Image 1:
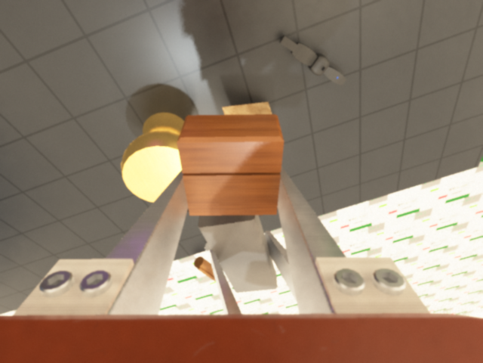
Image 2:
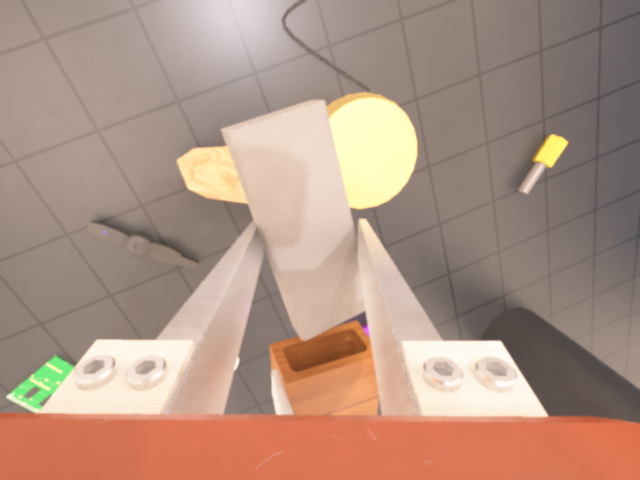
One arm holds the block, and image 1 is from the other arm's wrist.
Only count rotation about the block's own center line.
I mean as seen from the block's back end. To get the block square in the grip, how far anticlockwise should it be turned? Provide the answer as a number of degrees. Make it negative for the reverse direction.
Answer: -24
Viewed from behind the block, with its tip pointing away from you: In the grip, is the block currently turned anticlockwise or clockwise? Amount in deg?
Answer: anticlockwise, 24°
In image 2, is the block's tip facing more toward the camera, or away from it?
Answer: away
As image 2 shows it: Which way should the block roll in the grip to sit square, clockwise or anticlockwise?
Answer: clockwise
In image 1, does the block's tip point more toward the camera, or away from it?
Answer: toward
